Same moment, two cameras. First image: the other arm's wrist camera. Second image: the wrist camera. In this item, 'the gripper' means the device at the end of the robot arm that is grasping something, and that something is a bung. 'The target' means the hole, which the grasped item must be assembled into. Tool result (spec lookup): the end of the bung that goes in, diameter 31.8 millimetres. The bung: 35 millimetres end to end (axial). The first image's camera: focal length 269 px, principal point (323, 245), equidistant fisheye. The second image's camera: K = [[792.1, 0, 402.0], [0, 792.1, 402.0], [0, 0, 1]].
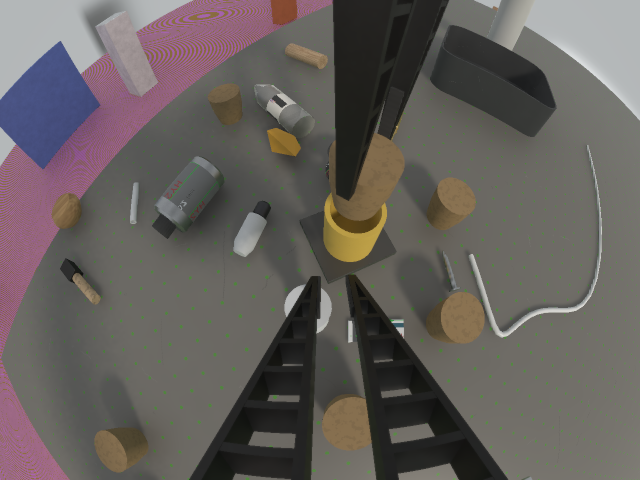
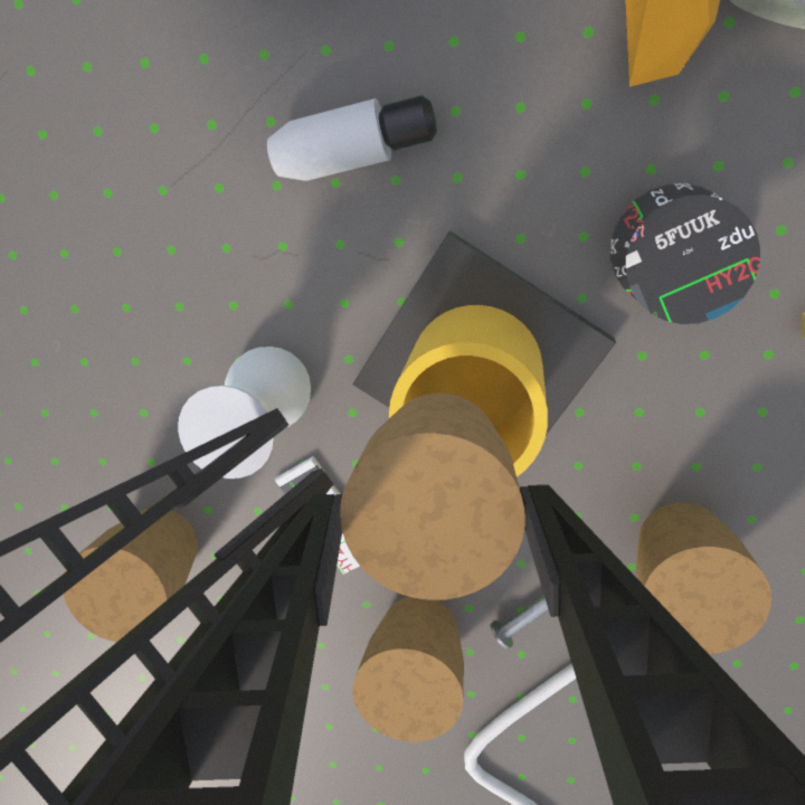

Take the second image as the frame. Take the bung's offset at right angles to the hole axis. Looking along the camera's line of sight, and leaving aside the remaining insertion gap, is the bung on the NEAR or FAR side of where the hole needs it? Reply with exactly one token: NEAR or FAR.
FAR
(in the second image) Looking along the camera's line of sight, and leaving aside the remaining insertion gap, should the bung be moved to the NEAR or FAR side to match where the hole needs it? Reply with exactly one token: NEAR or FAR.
NEAR
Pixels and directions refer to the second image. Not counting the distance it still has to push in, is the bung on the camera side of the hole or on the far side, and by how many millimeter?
On the far side, 1.3 mm.
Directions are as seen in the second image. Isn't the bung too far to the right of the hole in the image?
No
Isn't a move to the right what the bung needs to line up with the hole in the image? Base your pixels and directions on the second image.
Yes
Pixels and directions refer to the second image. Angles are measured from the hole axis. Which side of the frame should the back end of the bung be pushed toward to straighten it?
Left
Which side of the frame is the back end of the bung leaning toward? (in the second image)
Right
